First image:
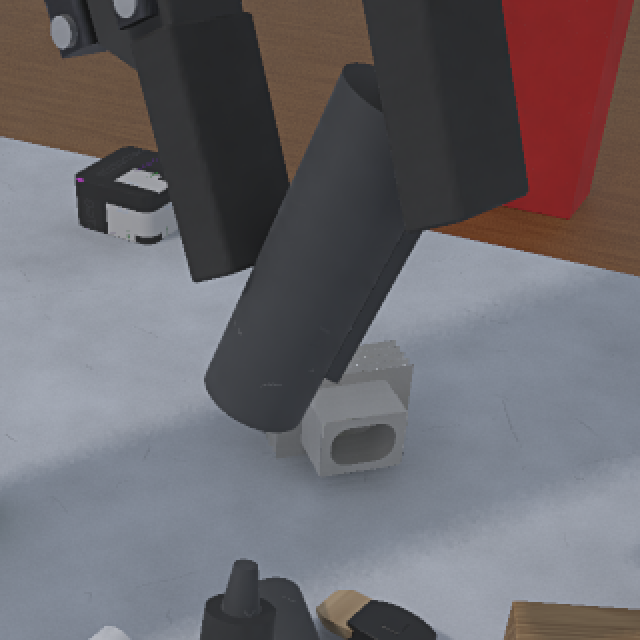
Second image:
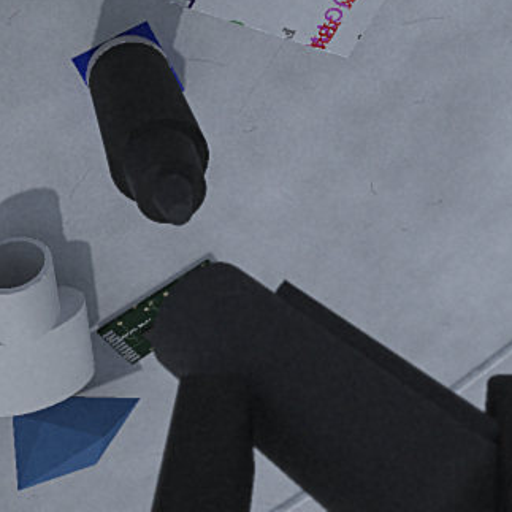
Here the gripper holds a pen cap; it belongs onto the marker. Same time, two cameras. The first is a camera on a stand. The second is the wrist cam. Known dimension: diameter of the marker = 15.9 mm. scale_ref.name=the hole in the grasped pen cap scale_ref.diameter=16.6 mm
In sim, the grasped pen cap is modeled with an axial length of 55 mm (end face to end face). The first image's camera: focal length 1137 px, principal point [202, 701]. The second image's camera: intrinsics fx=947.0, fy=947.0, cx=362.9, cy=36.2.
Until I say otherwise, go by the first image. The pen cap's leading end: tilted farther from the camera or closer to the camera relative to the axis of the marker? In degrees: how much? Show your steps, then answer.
If it were straight, the pen cap would be seen about 74° from end-on
It's seen about 59° from end-on
Its rear end leans 74 - 59 = 15° closer to the camera, so its leading end points farther from the camera
Answer: 15° farther
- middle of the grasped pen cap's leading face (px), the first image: [253, 397]
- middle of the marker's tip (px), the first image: [246, 564]
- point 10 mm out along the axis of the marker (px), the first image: [251, 516]
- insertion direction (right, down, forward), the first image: [-0.09, 0.85, 0.52]
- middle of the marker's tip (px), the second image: [179, 214]
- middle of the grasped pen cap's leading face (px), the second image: [201, 316]
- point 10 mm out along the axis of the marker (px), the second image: [189, 240]
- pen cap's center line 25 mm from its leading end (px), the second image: [301, 393]
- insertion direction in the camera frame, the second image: [-0.35, -0.31, 0.89]
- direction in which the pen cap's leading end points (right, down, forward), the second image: [-0.69, -0.25, 0.67]
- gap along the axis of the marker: 32.2 mm
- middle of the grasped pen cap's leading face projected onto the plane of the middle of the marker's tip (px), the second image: [169, 221]
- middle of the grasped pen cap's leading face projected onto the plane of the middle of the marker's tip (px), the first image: [234, 561]
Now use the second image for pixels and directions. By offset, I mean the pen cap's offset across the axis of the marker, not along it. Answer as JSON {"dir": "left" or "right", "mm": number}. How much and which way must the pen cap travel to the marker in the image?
{"dir": "right", "mm": 2.2}
